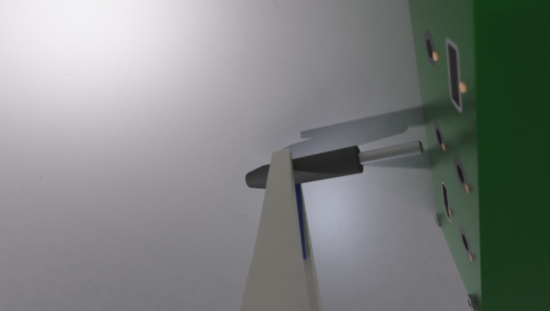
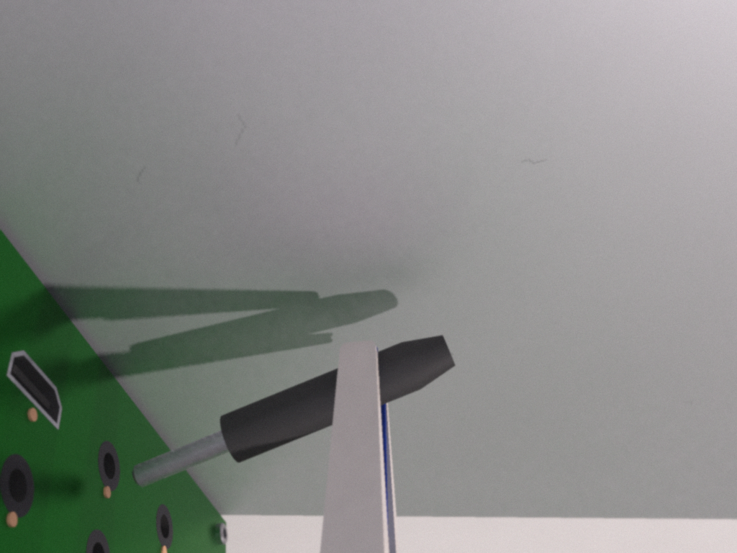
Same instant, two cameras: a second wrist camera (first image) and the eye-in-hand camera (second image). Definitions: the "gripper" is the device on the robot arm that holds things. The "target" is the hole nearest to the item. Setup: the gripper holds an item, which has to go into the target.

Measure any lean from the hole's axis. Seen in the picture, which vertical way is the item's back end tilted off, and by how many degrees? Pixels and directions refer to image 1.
Up, 2°

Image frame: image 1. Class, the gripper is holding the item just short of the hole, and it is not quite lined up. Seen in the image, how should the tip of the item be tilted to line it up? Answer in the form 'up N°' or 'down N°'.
up 2°

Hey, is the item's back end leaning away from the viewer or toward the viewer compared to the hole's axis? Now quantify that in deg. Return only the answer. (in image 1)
11° away

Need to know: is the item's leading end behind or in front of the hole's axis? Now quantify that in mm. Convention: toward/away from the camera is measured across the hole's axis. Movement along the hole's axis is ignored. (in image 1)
2.7 mm in front

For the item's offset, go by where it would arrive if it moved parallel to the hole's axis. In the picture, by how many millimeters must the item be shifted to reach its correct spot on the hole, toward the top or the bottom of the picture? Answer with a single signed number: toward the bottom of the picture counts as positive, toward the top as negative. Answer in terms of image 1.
-1.8 mm

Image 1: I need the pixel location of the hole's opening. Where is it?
(439, 136)

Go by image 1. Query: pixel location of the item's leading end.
(422, 146)

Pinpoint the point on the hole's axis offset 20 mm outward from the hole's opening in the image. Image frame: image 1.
(367, 152)

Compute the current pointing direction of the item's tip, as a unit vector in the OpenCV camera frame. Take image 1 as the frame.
[0.86, -0.20, -0.47]

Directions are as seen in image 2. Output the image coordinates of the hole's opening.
(109, 465)

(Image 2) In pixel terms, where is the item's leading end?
(136, 477)

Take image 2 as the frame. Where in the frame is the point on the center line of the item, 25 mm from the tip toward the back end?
(267, 423)

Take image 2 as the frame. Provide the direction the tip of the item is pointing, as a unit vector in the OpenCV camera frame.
[-0.92, 0.38, 0.04]

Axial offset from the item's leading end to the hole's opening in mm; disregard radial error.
5.2 mm

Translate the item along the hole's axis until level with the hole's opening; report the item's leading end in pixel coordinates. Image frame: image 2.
(107, 482)

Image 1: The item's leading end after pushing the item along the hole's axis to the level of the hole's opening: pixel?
(442, 142)

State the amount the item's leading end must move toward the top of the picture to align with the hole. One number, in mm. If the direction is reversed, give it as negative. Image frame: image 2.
2.8

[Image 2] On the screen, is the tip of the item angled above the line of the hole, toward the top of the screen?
No
